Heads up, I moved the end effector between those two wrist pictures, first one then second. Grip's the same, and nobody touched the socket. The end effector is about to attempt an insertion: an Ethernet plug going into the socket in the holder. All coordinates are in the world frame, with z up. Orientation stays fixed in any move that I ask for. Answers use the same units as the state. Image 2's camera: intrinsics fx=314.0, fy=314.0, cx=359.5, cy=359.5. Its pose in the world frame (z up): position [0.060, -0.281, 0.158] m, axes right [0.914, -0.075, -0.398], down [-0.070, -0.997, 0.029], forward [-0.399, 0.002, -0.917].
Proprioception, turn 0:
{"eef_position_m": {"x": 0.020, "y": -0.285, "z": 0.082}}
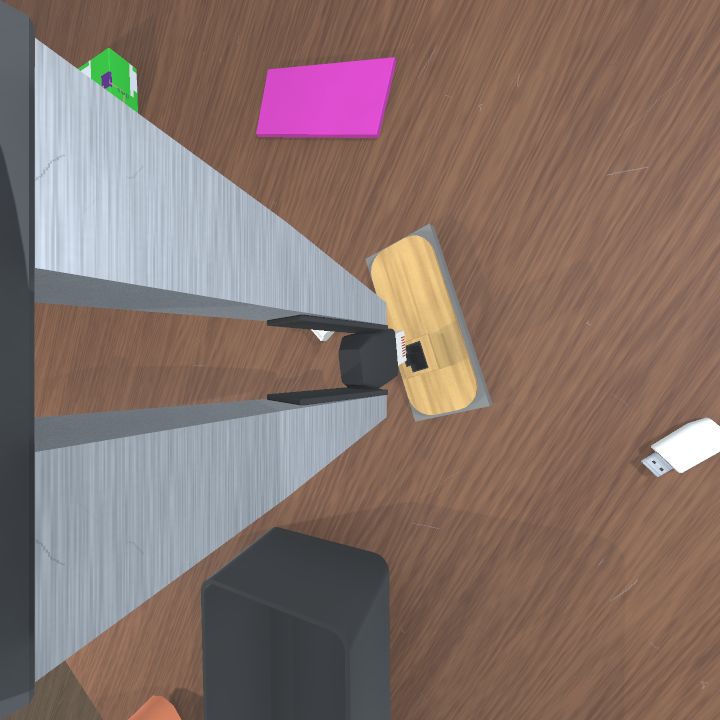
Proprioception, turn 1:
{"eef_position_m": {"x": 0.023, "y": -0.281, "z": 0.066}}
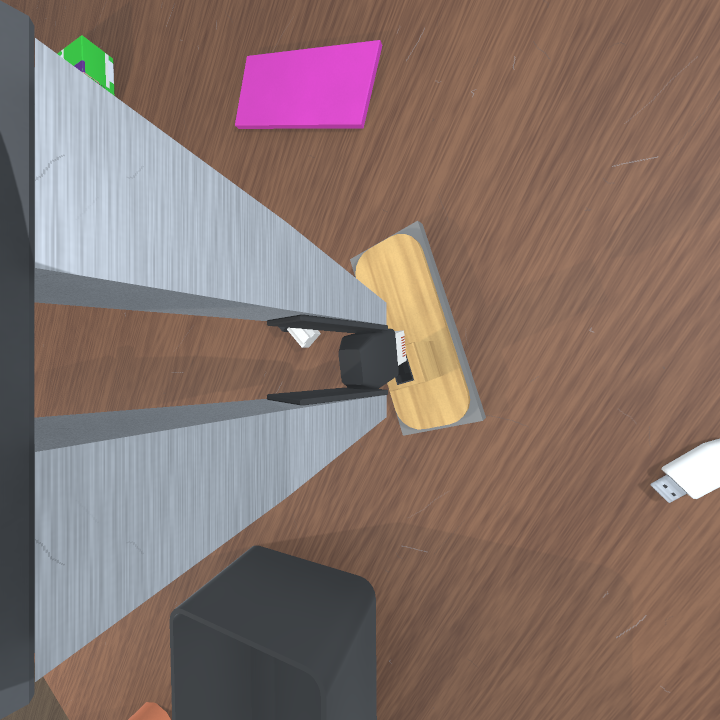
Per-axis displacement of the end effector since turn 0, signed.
{"x": 0.003, "y": 0.004, "z": -0.016}
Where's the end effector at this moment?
{"x": 0.023, "y": -0.281, "z": 0.066}
